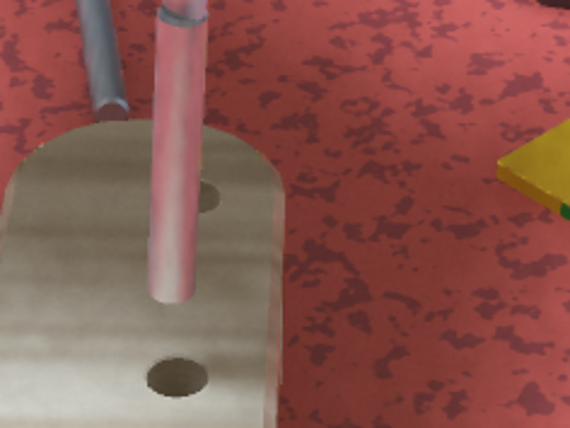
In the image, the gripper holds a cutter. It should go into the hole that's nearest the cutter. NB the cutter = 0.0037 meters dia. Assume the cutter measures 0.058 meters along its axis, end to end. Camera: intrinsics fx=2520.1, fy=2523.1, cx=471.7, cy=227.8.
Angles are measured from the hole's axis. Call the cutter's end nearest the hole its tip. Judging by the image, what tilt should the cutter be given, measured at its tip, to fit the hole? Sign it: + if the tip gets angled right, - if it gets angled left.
2.6°
